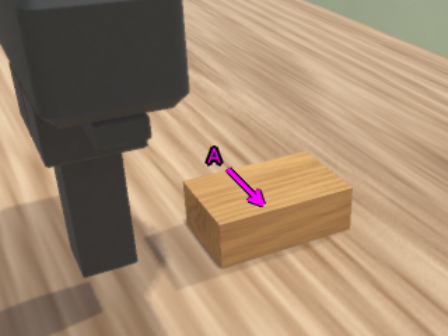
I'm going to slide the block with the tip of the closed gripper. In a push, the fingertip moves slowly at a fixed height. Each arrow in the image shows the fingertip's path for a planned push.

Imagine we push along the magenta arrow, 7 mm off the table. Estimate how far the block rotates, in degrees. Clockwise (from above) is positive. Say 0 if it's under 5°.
0
